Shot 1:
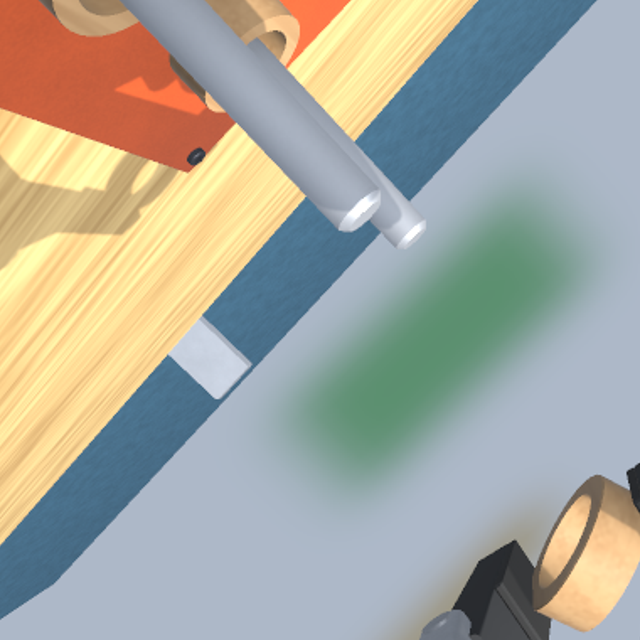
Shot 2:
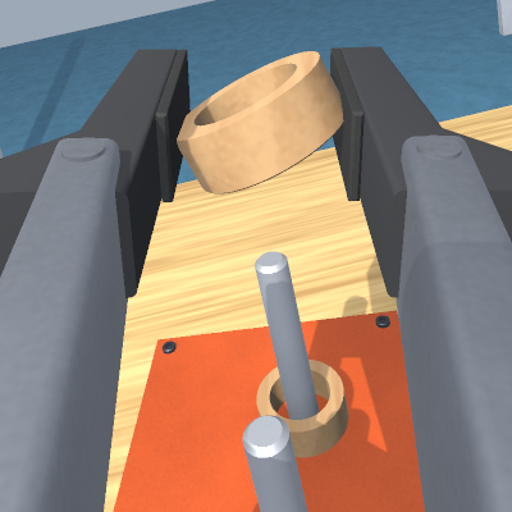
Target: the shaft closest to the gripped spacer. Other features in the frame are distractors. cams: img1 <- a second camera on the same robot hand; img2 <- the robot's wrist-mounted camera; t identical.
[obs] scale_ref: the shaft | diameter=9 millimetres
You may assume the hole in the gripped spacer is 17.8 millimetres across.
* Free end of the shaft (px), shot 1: [365, 216]
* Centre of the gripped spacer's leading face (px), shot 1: [564, 540]
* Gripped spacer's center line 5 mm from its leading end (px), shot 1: [589, 553]
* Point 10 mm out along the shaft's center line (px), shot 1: [412, 265]
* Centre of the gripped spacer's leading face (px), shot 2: [274, 145]
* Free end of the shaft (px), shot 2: [264, 431]
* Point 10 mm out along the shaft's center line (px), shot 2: [254, 388]
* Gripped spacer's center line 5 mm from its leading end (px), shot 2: [258, 117]
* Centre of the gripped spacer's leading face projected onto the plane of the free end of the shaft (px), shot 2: [334, 438]
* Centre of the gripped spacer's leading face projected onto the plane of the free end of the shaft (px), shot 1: [302, 274]
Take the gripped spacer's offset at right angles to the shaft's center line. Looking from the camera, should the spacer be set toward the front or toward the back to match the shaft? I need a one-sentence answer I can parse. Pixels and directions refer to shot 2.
It should be set toward the back.
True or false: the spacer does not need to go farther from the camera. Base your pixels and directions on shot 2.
False
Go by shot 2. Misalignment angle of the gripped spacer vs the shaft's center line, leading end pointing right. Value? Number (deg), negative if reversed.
17
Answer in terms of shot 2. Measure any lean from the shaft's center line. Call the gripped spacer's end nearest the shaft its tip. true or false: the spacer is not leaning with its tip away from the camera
true
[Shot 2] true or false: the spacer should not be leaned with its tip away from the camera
false
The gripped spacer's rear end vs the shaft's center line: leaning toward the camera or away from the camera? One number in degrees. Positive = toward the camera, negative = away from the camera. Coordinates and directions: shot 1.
-2
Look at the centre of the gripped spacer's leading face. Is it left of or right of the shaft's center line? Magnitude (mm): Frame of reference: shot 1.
13.1 mm left
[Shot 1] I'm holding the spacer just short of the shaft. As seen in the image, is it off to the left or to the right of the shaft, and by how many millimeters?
To the left, 13.1 mm
